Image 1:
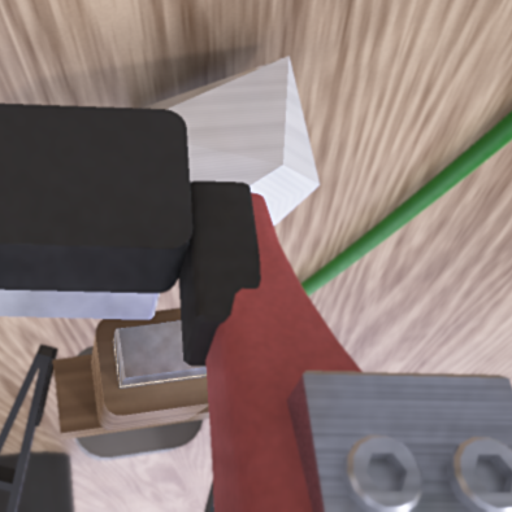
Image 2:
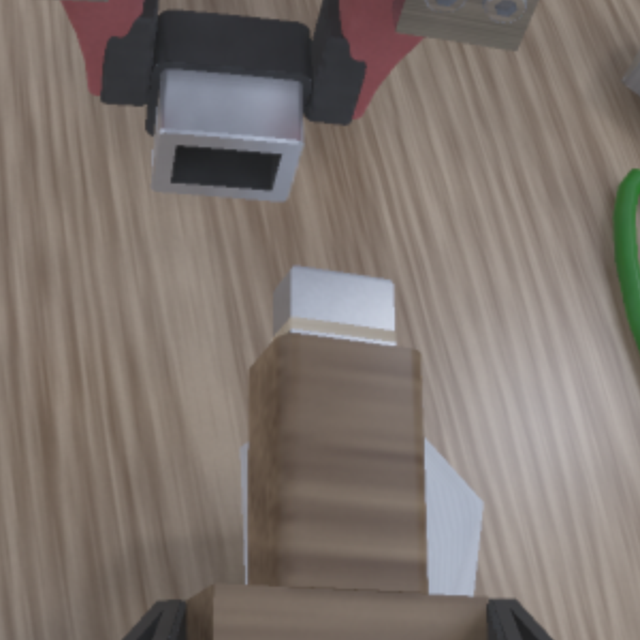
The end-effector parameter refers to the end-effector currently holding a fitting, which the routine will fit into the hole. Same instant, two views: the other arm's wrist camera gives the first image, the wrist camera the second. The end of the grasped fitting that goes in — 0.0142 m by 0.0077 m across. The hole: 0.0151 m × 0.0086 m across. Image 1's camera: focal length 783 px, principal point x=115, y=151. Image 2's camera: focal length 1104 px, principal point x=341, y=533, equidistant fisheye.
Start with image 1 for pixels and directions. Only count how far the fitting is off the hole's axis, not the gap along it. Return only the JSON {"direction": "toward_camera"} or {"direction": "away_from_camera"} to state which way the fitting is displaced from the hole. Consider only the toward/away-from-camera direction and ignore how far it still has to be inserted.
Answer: {"direction": "toward_camera"}

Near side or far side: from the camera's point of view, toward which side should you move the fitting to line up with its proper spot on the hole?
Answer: Far side

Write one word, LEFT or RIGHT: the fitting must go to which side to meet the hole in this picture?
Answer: LEFT

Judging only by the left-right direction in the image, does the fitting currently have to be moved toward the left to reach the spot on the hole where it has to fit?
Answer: Yes

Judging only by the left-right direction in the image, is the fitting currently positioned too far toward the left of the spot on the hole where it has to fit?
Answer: No

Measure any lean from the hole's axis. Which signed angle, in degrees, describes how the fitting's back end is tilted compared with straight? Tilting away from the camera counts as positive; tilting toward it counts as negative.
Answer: +9.0°

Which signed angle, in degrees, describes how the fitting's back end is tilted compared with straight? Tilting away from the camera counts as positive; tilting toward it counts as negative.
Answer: +9.0°

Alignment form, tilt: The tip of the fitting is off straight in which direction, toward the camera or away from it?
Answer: The tip is off straight by 9.0° toward the camera.
